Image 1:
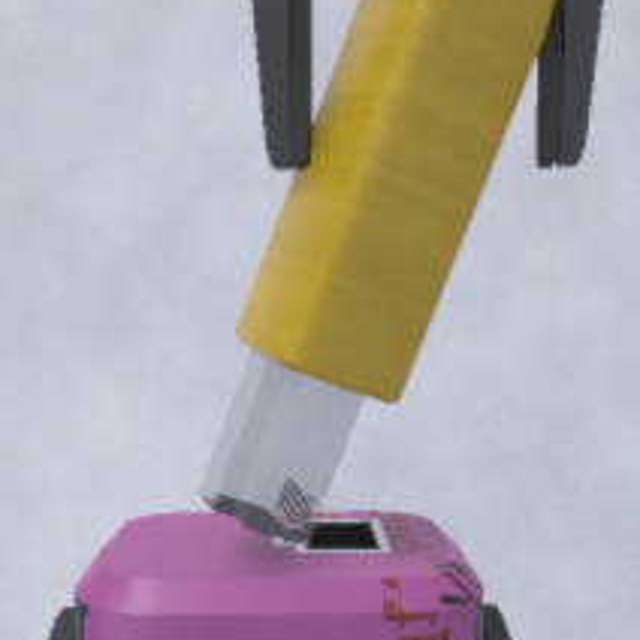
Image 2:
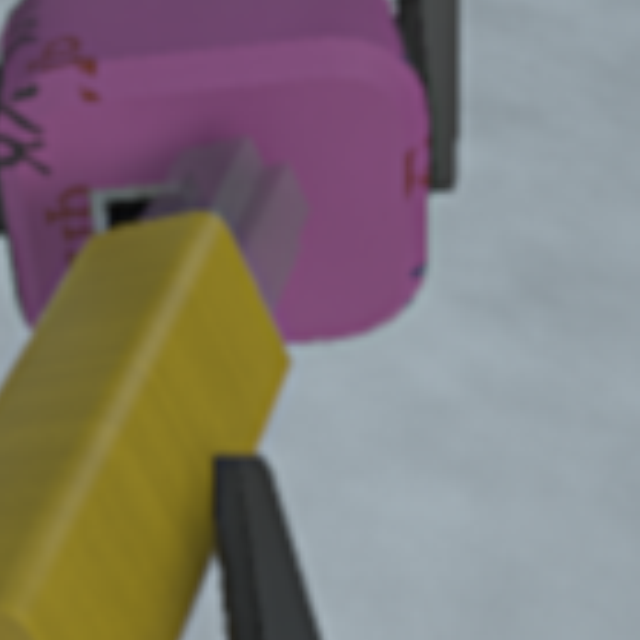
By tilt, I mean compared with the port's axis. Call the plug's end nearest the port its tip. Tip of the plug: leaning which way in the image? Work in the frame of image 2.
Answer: Right
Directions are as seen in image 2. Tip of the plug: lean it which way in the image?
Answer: Left
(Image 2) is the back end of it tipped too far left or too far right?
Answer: left
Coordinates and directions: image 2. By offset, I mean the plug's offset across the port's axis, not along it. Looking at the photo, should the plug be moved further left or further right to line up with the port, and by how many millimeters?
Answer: Further left, 8.6 mm
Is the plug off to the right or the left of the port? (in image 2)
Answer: It's off to the right.
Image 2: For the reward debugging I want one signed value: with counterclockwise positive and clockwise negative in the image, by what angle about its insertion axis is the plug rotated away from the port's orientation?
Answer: 20°
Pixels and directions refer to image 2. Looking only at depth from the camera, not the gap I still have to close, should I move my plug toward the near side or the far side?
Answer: Toward the far side.
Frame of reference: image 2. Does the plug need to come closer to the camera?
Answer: No.
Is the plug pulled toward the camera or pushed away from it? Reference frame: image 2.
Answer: pulled
